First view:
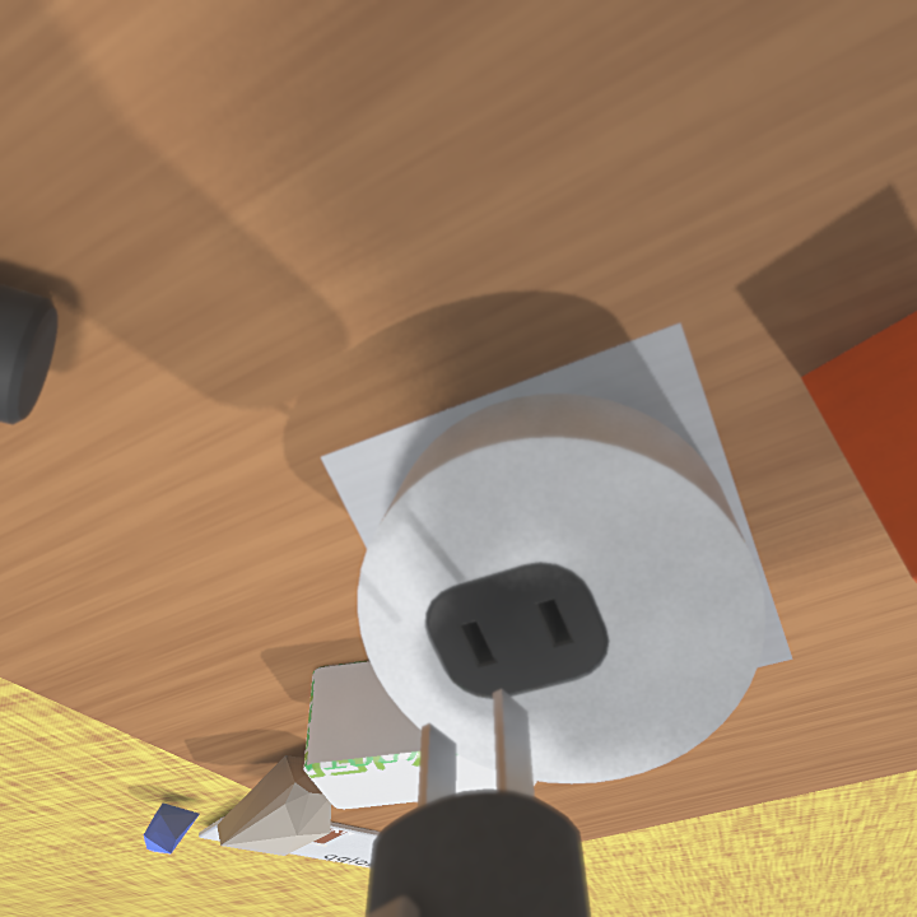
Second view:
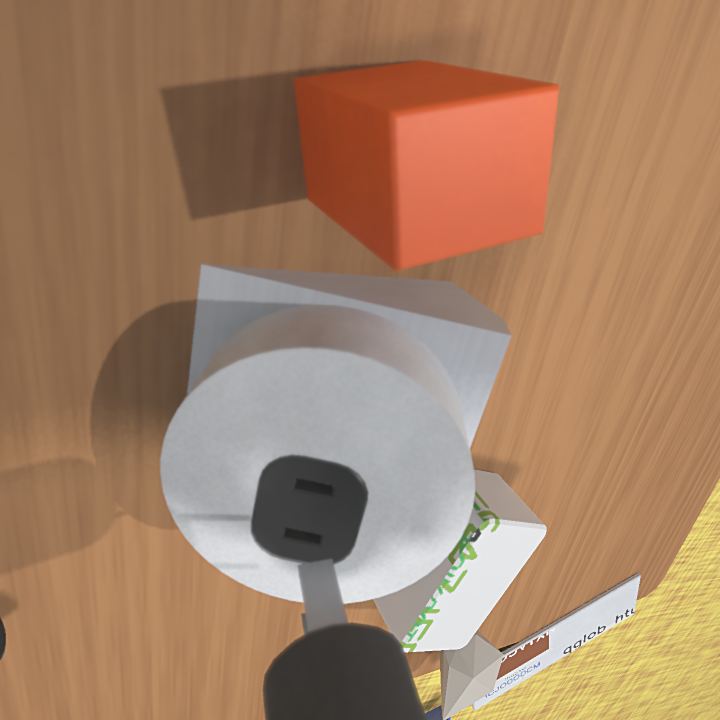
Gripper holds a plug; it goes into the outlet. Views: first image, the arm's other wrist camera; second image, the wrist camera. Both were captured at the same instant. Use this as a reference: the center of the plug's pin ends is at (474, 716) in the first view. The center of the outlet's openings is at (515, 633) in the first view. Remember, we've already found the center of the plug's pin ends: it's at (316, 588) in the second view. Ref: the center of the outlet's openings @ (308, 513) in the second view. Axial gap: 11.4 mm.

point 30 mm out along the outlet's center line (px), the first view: (494, 782)
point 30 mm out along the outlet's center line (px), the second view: (282, 645)
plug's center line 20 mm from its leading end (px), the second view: (336, 688)
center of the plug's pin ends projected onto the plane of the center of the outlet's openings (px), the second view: (322, 544)
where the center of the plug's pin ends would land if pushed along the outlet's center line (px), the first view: (483, 667)

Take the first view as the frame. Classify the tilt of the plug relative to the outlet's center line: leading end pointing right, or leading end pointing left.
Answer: left

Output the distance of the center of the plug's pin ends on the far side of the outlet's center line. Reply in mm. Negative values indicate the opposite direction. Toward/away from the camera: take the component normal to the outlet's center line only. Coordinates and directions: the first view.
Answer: 7.4

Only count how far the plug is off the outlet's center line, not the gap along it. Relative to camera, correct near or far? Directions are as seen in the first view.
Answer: Near

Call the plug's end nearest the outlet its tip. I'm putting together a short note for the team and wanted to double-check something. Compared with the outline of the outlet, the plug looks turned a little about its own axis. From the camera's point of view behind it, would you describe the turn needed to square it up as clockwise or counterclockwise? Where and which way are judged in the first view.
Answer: Clockwise

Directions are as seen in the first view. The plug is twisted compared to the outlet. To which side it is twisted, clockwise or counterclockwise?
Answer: Counterclockwise

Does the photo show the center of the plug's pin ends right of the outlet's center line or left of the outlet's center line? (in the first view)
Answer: left

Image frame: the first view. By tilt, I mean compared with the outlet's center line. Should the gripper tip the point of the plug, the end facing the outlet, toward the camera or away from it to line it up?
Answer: Away from it

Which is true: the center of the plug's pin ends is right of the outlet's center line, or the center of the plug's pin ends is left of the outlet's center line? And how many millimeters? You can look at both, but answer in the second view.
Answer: right, 4.0 mm
